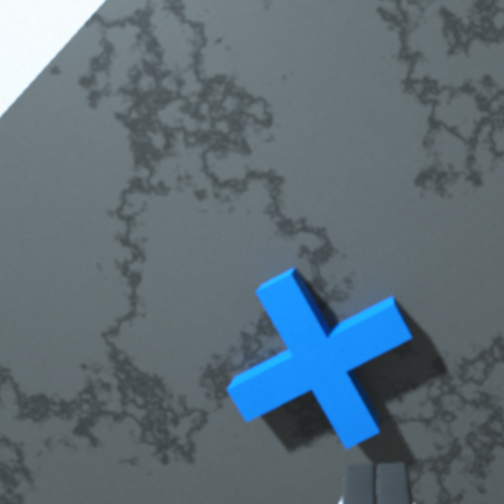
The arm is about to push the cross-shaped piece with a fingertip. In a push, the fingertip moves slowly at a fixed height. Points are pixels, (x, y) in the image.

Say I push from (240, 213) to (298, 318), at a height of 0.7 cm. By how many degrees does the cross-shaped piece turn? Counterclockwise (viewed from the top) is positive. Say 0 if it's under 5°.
0
